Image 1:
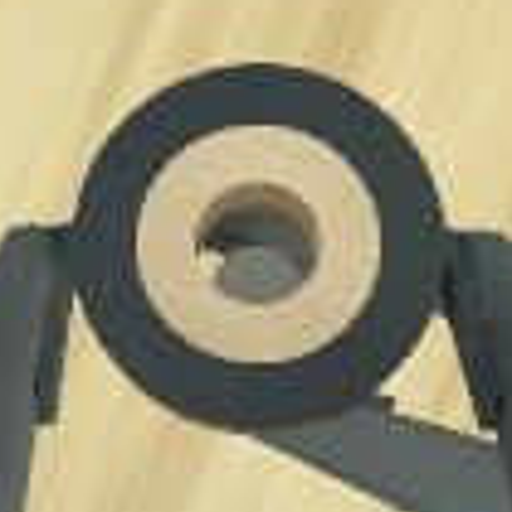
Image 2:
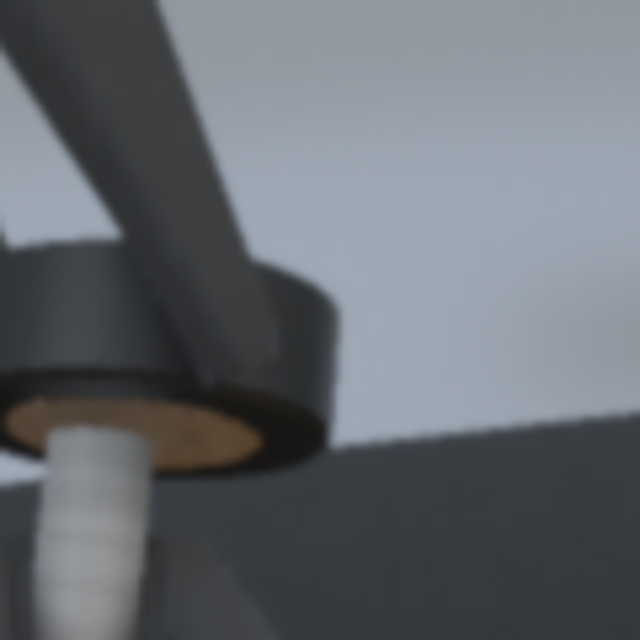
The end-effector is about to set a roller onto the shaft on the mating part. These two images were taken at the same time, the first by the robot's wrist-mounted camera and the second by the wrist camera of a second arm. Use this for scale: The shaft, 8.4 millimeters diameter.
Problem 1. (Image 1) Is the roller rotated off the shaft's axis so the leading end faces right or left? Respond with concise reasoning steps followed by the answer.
Leading end at (257, 262)
10 mm back along its center line: (257, 243)
If it were straight, that would be at (263, 244)
The difference has a component of 5.1 px left
At about 11.72 px/mm, that's 5.1 / 11.72 = 0.4 mm
Its rear end leans asin(0.4 / 10) = 2° that way, so its leading end points right
=> Right
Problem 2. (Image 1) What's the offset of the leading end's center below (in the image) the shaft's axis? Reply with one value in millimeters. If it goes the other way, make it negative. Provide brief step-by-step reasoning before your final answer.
Leading end at (257, 262), shaft at (256, 290)
Gap along the axis ≈ 0.8 mm
Pushed straight on, it lands at (256, 264)
Its miss has a component of 26.3 px up in the image
Scale that way ≈ 10.66 px/mm
Offset = 26.3 / 10.66 = 2.5 mm
=> -2.5
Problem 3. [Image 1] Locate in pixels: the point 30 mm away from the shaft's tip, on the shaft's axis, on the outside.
(276, 232)
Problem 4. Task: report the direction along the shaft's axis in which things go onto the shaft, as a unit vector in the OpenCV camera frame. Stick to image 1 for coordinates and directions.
[0.00, 0.17, 0.98]
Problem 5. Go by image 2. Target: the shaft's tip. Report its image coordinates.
(101, 440)
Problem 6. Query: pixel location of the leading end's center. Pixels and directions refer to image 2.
(131, 435)
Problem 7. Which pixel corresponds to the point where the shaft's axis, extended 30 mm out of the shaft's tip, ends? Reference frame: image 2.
(137, 85)
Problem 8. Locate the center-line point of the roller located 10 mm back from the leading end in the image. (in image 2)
(141, 316)
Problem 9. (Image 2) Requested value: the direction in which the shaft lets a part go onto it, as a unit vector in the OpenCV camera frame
[-0.11, 0.98, -0.15]
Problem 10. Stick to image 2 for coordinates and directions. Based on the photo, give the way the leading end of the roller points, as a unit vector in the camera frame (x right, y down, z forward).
[-0.10, 0.98, -0.19]
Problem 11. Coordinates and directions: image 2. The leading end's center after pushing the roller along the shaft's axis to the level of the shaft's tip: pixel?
(130, 445)
